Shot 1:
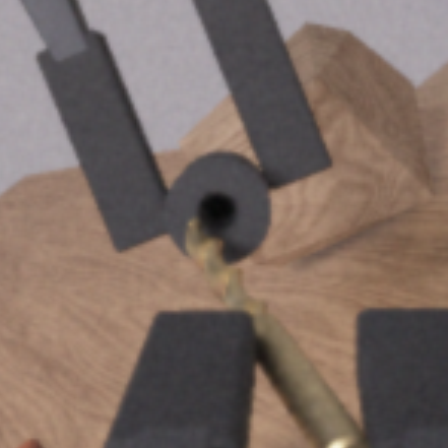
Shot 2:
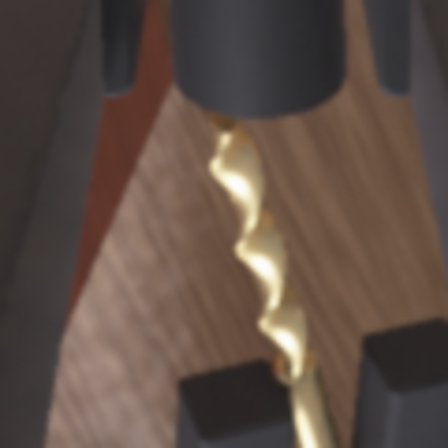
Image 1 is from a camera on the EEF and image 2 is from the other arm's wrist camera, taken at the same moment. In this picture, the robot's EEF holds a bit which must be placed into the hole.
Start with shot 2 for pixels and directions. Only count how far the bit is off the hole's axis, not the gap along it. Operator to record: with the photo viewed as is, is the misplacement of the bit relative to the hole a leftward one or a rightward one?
Leftward
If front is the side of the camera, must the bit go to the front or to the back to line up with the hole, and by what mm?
To the front, 1.2 mm.
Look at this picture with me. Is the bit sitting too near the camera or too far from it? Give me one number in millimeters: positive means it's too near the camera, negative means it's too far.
-1.2 mm
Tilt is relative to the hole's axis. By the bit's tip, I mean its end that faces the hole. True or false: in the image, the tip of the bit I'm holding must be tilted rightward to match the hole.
True
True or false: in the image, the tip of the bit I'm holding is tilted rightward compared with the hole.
False
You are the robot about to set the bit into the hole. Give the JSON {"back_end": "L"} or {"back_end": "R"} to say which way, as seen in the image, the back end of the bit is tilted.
{"back_end": "R"}
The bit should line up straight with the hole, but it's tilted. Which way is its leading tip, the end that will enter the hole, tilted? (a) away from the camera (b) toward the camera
b
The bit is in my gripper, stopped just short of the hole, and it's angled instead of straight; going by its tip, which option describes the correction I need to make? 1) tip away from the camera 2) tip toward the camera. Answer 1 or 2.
1
